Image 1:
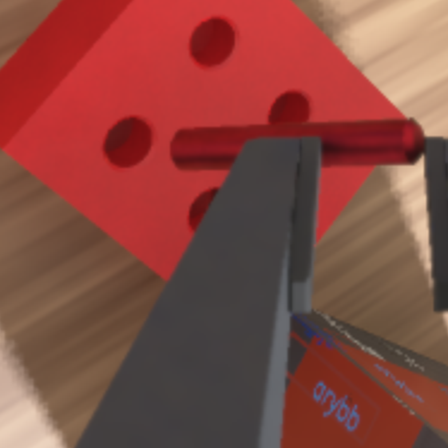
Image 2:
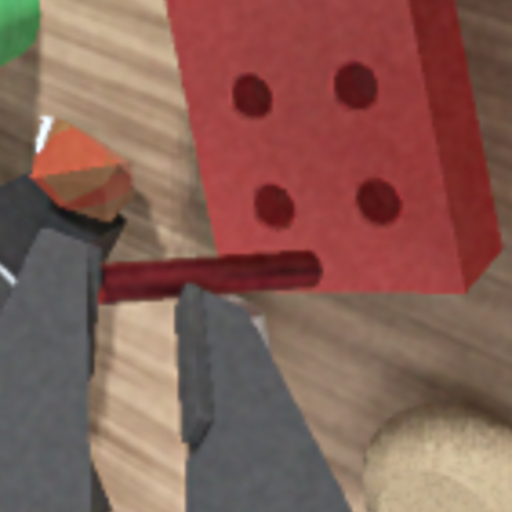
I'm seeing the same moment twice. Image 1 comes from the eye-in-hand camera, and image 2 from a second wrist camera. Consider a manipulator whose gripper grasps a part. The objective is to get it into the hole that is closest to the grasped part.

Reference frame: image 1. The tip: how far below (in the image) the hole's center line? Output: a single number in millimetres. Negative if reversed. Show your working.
Tip at (177, 149), hole at (130, 143)
Gap along the axis ≈ 17.5 mm
Pushed straight in, it lands at (125, 111)
Its miss has a component of 33.3 px toward the top of the picture
Scale that way ≈ 6.98 px/mm
Offset = 33.3 / 6.98 = 4.8 mm
Answer: -4.8
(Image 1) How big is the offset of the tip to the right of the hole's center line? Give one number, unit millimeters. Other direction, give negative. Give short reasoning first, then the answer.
Tip at (177, 149), hole at (130, 143)
Gap along the axis ≈ 17.5 mm
Pushed straight in, it lands at (125, 111)
Its miss has a component of 3.7 px to the left
Scale that way ≈ 6.96 px/mm
Offset = 3.7 / 6.96 = 0.5 mm
Answer: -0.5
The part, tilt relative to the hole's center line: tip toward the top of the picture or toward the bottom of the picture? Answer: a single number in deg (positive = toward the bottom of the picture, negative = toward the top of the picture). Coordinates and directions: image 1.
+10
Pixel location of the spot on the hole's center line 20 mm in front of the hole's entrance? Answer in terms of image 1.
(190, 191)
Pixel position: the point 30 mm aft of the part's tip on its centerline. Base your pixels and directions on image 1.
(391, 142)
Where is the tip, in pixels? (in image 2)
(315, 268)
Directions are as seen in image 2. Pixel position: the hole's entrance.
(377, 202)
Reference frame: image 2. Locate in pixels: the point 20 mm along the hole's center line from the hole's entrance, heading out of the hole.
(321, 247)
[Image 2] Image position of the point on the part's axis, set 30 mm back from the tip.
(117, 283)
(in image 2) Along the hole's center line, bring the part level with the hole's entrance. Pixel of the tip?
(364, 227)
